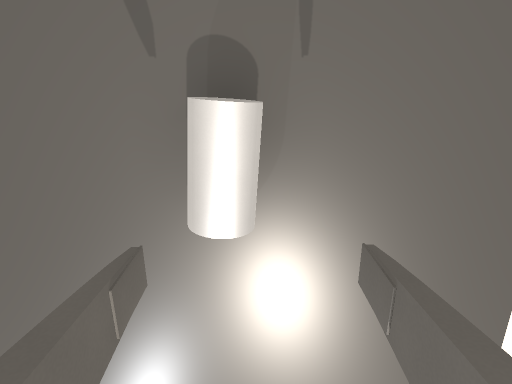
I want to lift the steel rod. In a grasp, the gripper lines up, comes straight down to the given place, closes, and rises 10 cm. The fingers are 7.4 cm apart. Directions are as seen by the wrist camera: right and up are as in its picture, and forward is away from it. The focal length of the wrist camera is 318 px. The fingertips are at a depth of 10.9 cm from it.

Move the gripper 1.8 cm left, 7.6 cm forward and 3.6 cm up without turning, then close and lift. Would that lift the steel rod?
Yes.

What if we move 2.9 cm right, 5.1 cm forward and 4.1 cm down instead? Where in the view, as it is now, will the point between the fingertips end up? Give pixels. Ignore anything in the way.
(310, 323)

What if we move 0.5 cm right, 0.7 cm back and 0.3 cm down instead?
(268, 278)

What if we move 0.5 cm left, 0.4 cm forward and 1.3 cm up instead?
(238, 224)

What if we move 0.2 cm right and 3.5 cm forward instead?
(258, 247)

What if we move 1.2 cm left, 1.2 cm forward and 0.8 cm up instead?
(222, 235)

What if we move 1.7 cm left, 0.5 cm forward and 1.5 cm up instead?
(204, 219)

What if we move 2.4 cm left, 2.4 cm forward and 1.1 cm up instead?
(197, 225)
